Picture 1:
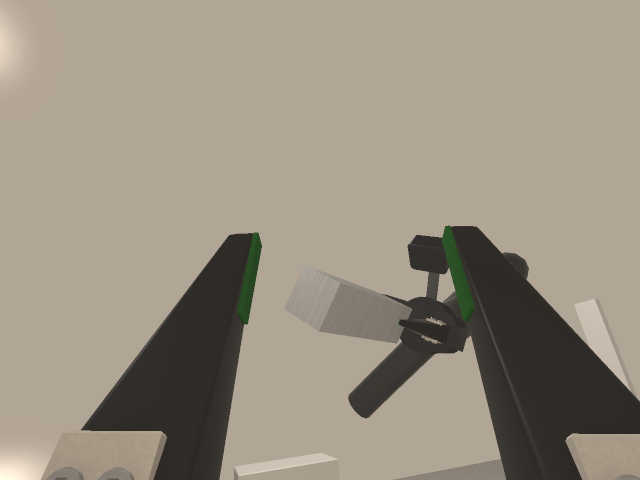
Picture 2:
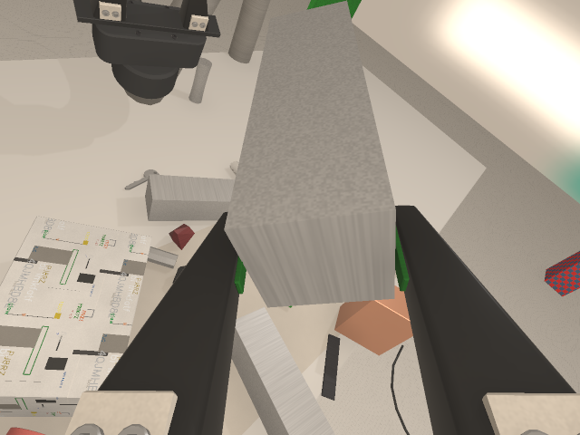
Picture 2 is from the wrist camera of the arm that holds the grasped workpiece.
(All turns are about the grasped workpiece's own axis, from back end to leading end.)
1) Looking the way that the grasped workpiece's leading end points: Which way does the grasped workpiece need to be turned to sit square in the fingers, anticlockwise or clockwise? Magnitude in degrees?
Clockwise, 8°
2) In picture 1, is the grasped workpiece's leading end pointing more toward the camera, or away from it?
Toward
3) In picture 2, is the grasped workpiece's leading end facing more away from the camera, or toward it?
Away
